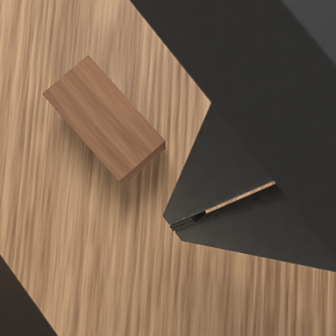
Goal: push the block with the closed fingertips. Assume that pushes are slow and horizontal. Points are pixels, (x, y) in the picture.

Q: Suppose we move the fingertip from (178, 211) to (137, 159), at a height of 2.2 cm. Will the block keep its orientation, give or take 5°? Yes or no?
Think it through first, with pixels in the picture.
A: In the picture, it goes mostly up.
The center of mass is at (109, 123).
The push's line passes through the center of mass.
Pushing up, through the center of mass, slides it with almost no turn.
Answer: Yes
